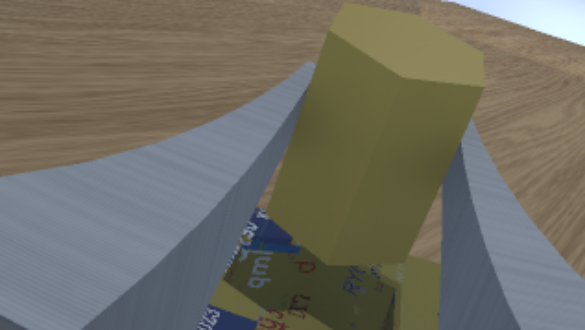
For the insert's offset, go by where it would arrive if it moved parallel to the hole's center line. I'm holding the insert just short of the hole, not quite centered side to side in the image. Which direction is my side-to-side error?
Rightward.

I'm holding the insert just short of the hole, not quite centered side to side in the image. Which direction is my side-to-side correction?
Leftward.

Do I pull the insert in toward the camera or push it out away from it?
Pull it in toward the camera, 7.7 mm.

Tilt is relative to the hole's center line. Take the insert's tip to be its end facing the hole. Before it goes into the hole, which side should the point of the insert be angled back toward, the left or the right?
It should be angled back toward the right.

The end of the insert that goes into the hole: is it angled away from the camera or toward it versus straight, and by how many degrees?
Away from the camera, 12°

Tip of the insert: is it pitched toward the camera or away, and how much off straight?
Away, 12°
